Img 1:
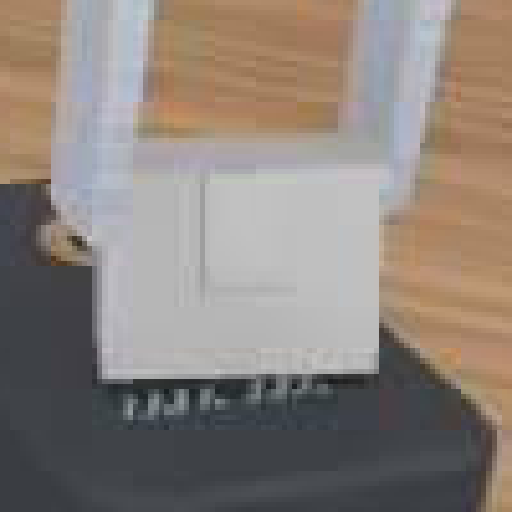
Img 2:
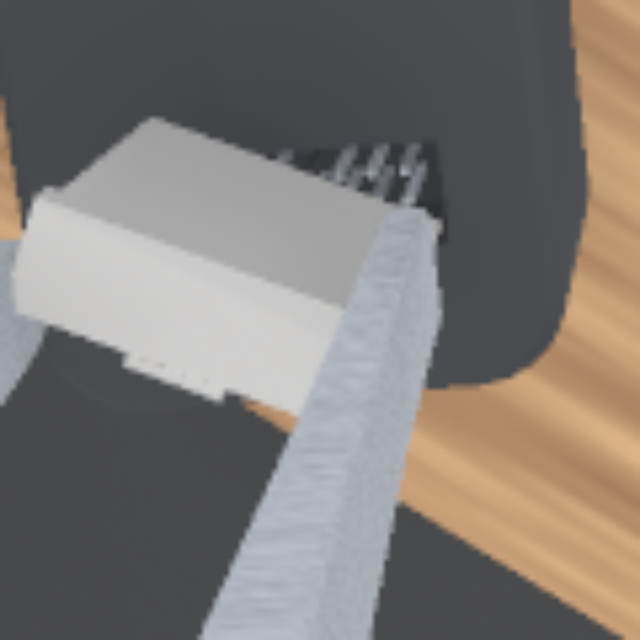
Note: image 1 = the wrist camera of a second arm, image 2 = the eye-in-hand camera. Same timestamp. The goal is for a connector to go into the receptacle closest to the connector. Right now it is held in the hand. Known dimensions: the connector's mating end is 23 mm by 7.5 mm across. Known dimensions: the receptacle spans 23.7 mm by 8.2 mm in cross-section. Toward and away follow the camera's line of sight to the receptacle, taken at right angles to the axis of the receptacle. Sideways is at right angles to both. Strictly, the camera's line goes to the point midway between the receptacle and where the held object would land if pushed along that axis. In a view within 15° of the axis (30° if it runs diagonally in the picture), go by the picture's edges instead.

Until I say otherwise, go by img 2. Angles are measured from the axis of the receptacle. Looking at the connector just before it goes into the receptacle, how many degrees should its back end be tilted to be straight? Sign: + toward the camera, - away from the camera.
-2.9°
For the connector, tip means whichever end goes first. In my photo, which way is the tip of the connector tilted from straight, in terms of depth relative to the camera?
Away from the camera
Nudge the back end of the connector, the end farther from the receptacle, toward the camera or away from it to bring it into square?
Away from it
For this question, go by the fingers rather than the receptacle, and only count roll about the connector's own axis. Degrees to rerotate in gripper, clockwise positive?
-23.2°
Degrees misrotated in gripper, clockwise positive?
+23.2°
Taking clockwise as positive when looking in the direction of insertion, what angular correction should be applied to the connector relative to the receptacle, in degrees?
-22.9°
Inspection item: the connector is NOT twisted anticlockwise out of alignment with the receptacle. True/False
True
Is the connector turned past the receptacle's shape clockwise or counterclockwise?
clockwise
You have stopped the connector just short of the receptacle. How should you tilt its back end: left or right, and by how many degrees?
Right, 7.2°
